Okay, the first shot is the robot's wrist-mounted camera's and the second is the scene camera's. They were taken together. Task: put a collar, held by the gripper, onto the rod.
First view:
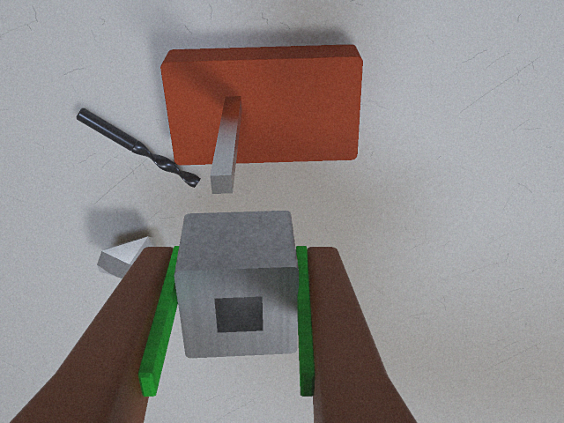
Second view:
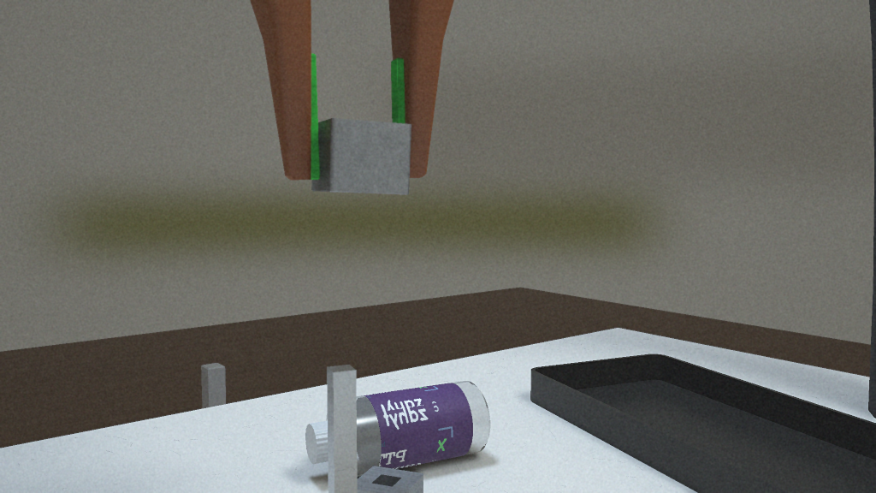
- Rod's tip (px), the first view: [221, 184]
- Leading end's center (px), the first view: [239, 253]
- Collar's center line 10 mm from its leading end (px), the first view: [239, 283]
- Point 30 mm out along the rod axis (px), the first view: [212, 242]
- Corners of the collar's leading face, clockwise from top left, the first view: [183, 212], [291, 209], [290, 290], [193, 294]
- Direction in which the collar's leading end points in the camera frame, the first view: [-0.06, -0.54, 0.84]
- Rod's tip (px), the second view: [341, 368]
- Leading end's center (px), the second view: [358, 192]
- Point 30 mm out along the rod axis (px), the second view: [340, 259]
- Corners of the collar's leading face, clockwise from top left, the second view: [310, 191], [384, 193], [410, 194], [330, 191]
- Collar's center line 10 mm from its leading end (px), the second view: [360, 157]
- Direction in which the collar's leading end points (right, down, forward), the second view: [-0.04, 1.00, 0.07]
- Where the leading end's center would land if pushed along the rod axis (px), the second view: [360, 357]
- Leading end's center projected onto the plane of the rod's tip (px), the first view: [247, 156]
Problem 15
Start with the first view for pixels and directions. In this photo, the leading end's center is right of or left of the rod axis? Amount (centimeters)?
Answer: 0.67 cm right
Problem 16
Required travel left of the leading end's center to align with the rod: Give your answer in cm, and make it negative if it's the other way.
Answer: +0.67
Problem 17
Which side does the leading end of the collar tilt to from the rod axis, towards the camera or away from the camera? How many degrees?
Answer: 0.5° away
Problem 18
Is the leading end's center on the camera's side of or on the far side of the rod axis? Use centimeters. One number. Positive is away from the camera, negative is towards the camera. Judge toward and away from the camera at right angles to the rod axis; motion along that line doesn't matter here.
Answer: -1.07
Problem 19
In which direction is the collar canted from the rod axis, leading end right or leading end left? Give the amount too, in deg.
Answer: 2.2° left
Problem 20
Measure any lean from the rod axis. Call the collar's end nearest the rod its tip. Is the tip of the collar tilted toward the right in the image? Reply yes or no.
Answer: no
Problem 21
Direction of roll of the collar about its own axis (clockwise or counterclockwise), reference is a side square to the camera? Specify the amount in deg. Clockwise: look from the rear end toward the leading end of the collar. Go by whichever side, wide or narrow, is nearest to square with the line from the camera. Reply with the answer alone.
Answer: 2.9° counterclockwise
